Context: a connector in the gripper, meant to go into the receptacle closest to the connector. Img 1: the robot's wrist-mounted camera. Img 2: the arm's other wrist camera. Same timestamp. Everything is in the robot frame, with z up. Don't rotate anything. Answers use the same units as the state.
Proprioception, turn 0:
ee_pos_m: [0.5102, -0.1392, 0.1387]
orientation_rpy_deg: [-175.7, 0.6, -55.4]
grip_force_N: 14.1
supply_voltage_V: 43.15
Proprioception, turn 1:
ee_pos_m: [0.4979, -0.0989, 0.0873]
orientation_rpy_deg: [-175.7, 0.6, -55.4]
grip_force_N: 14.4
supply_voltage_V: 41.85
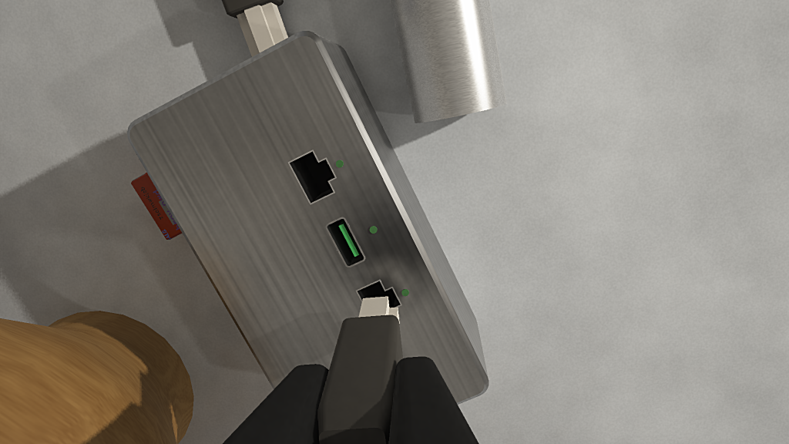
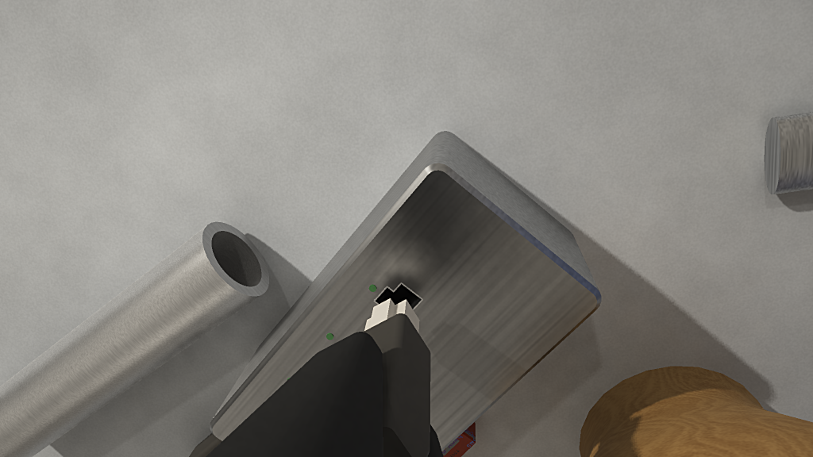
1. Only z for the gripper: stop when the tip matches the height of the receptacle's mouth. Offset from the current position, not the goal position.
[0.0000, 0.0000, -0.0085]
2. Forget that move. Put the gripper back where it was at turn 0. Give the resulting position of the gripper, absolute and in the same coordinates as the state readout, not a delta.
[0.5102, -0.1392, 0.1387]
